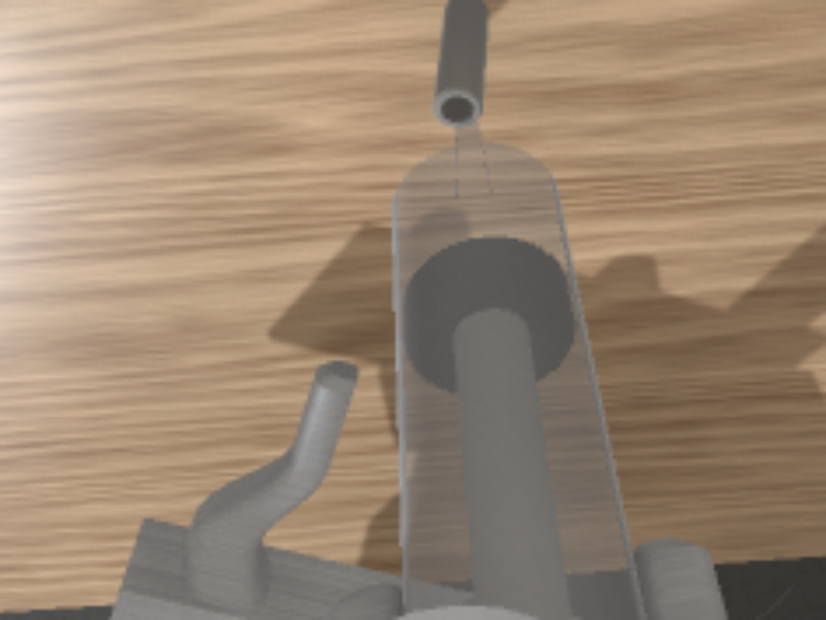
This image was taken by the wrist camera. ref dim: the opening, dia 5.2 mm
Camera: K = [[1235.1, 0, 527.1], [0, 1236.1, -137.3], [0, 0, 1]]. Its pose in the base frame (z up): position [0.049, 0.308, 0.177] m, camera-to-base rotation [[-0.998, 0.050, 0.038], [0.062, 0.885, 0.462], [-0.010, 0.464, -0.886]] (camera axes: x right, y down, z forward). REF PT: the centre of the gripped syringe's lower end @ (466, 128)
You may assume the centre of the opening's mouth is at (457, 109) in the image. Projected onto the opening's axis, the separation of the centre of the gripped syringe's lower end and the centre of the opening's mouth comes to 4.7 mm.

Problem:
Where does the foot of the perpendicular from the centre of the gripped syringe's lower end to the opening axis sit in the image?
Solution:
(455, 129)

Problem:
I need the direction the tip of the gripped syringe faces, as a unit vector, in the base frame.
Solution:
[0.13, 0.00, -0.99]

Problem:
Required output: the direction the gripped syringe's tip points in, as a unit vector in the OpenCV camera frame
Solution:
[-0.12, -0.45, 0.89]

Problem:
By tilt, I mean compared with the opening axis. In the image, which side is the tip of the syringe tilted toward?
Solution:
Left

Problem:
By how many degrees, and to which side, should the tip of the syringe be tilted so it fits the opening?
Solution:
7° to the right

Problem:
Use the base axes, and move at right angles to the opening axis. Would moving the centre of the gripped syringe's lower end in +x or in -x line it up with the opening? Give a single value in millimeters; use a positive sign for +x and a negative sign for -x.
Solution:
1.7

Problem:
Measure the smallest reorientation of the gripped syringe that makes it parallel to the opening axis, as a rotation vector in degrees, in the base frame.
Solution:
[0, 7, 0]

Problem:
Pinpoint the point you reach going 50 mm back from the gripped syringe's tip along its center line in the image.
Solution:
(499, 406)

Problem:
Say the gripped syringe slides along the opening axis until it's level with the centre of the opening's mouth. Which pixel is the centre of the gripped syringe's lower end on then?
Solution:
(468, 108)

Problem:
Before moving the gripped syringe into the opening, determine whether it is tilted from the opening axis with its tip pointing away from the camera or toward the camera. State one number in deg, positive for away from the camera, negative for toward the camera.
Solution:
1

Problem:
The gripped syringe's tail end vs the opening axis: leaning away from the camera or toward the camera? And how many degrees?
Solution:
Toward, 1 deg
